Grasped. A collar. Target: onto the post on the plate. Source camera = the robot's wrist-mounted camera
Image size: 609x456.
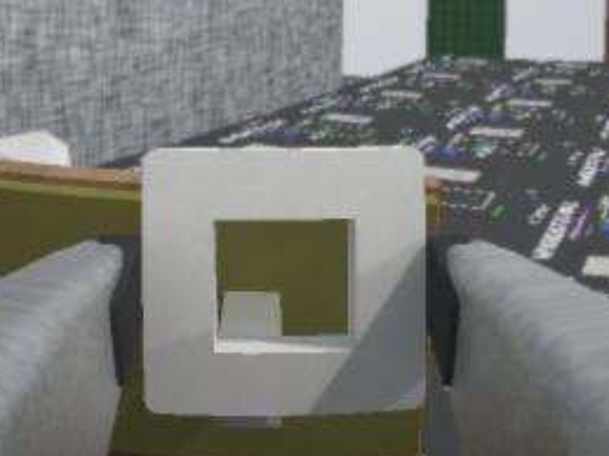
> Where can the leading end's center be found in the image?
(282, 275)

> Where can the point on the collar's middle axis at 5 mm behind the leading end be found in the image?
(284, 283)

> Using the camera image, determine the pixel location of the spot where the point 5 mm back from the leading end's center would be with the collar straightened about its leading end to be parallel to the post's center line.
(283, 291)

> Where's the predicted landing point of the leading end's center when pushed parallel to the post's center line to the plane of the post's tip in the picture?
(281, 247)

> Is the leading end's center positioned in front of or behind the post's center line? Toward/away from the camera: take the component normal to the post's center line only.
In front

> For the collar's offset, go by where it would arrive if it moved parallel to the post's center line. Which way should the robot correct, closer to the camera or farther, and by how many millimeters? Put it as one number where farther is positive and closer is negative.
+27 mm

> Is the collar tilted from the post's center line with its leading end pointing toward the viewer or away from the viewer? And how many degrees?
Away, 12.8°

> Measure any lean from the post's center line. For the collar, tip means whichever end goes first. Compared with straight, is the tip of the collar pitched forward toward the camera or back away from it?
The tip is pitched back away from the camera.
